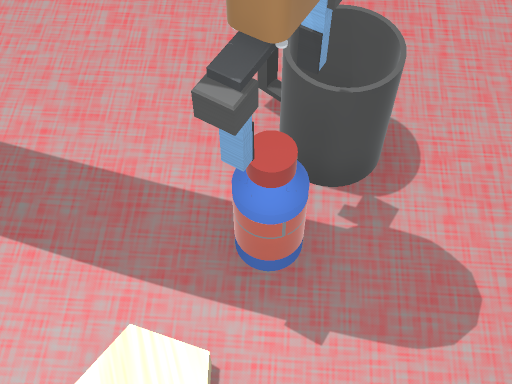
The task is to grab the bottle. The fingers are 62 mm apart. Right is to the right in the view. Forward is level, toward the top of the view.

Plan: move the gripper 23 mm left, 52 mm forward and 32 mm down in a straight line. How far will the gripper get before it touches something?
All the way
